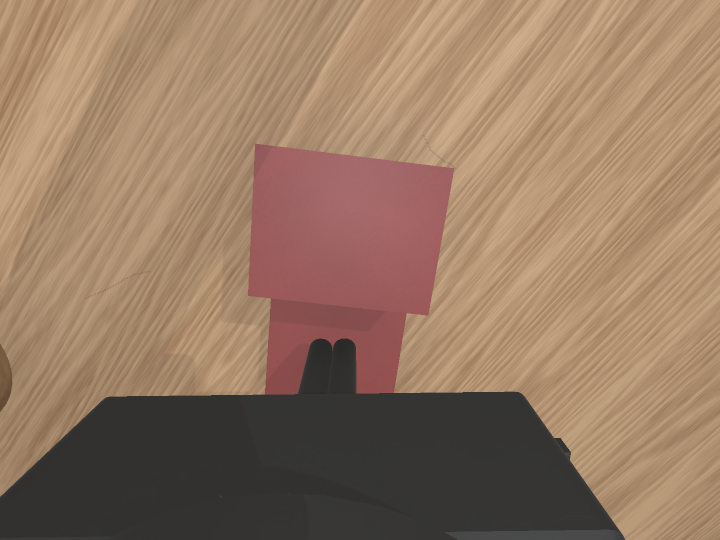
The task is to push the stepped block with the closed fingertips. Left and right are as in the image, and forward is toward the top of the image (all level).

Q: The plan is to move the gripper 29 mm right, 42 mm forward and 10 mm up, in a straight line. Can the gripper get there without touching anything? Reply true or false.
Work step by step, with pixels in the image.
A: Path of the gripper's tip: (333, 358) to (415, 259)
Height above the table: 32 mm to 42 mm
After 24 mm, a finger hits the stepped block at (381, 300).
Answer: false
